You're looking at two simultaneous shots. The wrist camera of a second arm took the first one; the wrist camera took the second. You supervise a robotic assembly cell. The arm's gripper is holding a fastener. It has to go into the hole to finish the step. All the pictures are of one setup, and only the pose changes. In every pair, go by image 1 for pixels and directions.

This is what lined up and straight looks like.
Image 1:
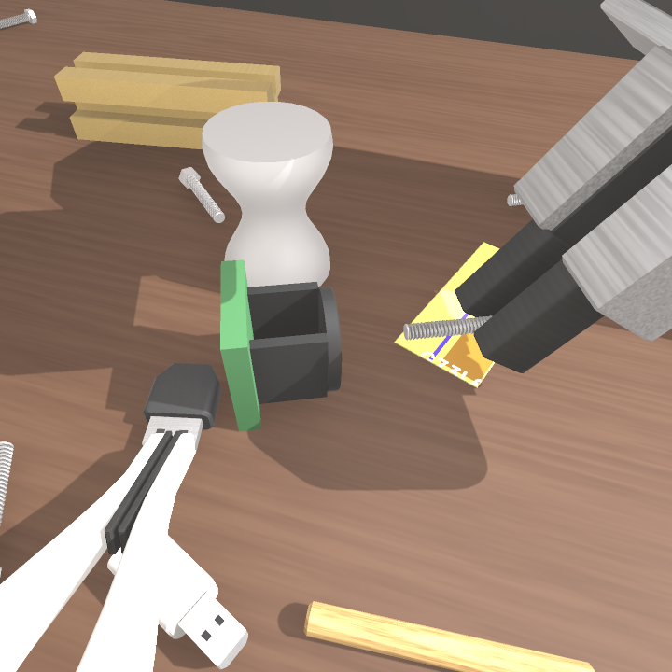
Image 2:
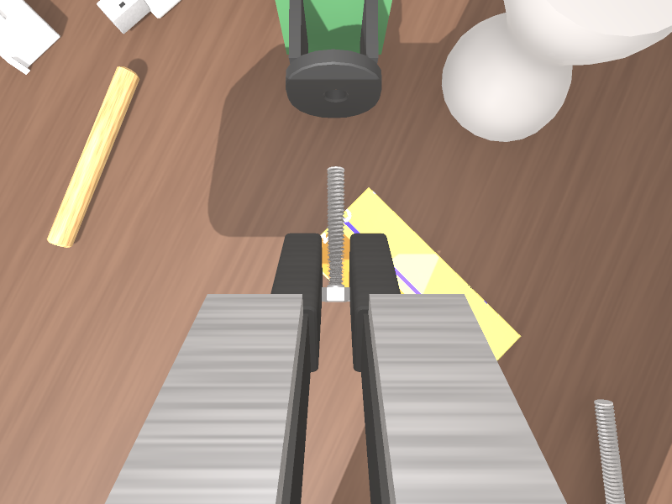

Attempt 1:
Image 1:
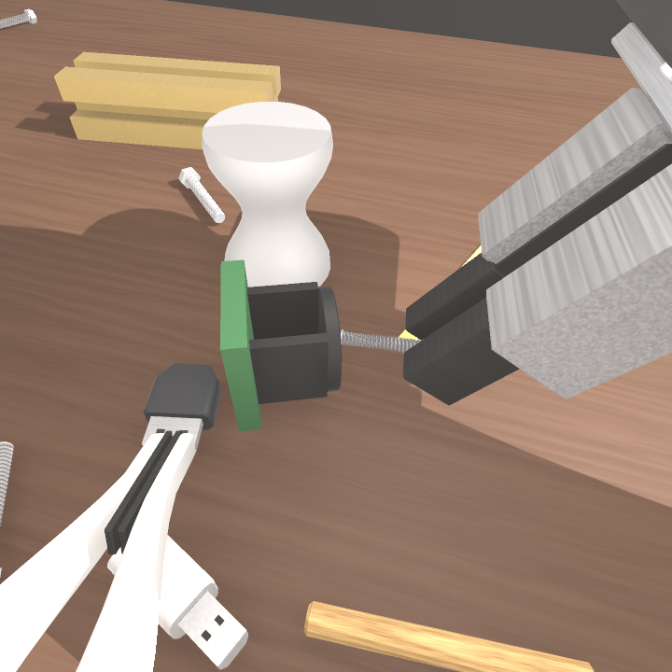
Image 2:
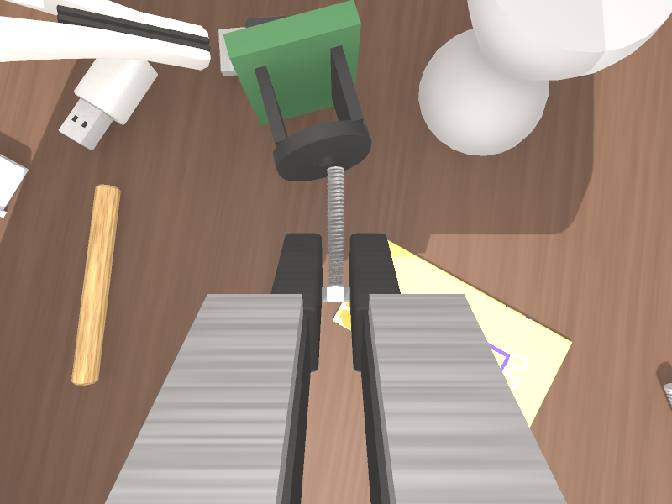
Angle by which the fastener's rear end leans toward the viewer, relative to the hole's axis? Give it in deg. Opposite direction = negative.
10
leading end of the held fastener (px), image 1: (340, 337)
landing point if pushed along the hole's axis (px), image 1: (333, 337)
